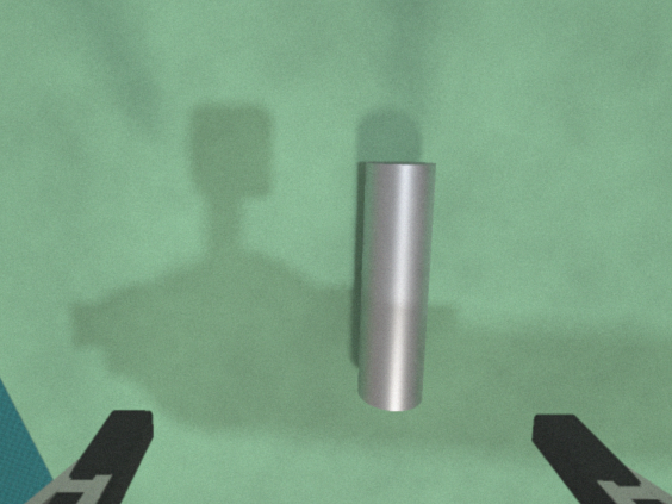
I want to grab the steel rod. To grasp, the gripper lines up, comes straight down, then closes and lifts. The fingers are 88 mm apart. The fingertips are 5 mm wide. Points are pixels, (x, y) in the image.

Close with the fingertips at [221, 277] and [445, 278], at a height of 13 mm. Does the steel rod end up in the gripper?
Yes
